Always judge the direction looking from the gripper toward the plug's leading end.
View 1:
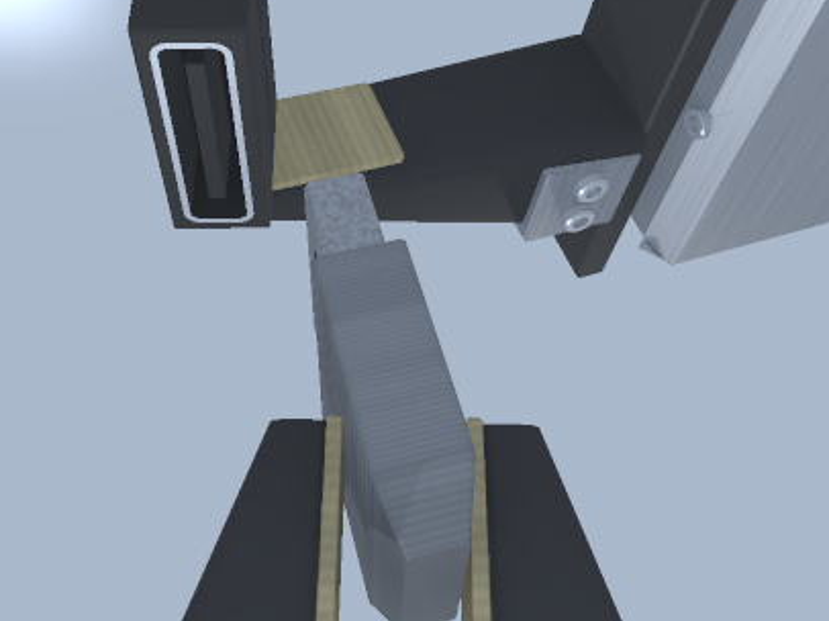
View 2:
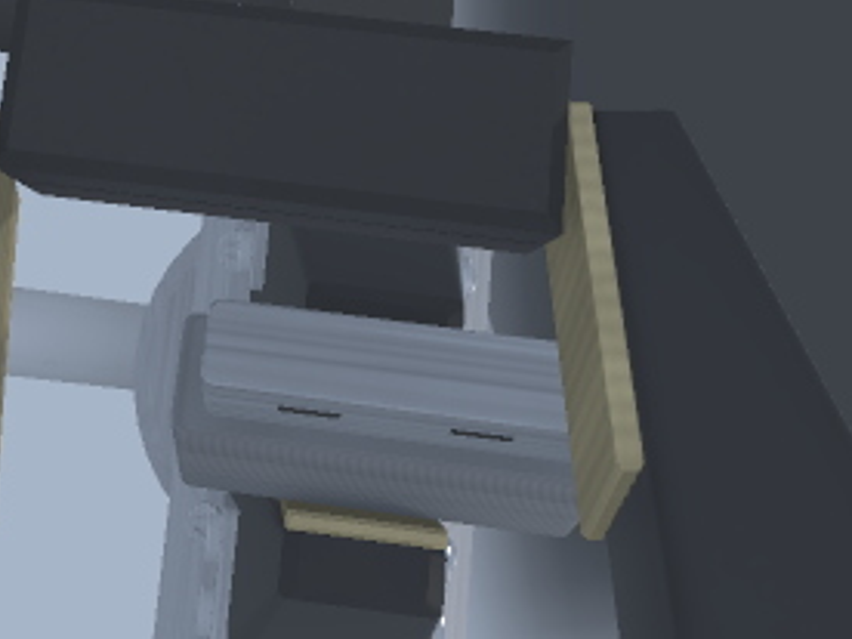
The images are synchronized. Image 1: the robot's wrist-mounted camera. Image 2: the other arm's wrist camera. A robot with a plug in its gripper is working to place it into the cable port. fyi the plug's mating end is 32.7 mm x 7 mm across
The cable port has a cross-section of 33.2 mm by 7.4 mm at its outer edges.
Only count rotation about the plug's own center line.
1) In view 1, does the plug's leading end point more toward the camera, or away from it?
away
